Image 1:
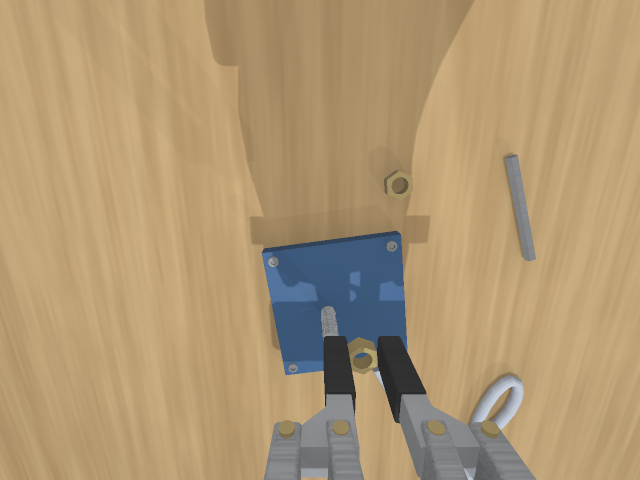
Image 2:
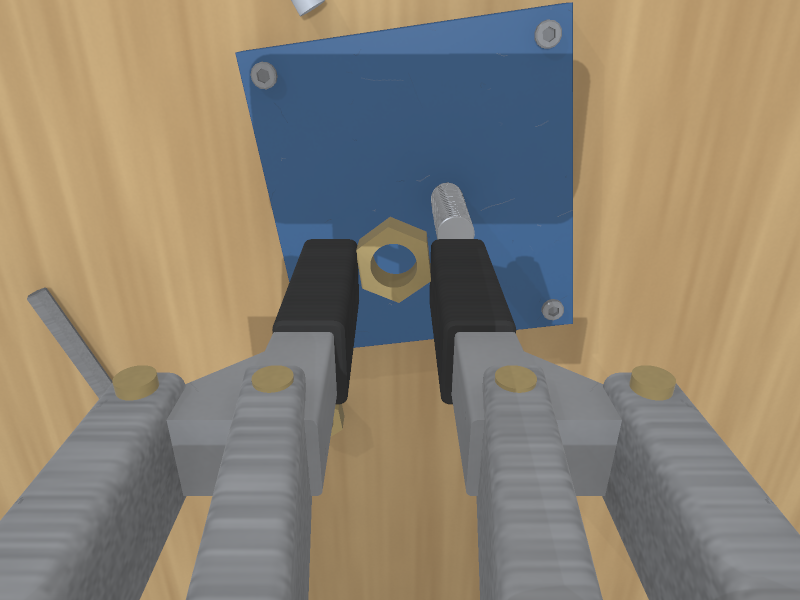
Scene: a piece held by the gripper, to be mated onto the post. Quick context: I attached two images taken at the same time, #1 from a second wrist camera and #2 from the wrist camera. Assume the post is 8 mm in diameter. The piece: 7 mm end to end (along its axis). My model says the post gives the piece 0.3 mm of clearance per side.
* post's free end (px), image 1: [331, 339]
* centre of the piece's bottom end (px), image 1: [359, 350]
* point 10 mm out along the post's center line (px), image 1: [332, 353]
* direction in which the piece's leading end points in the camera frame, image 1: [-0.05, -0.31, 0.95]
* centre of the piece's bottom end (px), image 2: [395, 253]
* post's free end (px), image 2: [455, 234]
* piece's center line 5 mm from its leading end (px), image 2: [394, 262]
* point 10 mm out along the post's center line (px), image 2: [460, 252]
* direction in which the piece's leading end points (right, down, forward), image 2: [0.05, -0.41, 0.91]
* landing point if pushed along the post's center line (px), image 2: [395, 237]
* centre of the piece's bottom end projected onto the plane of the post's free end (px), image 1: [356, 338]
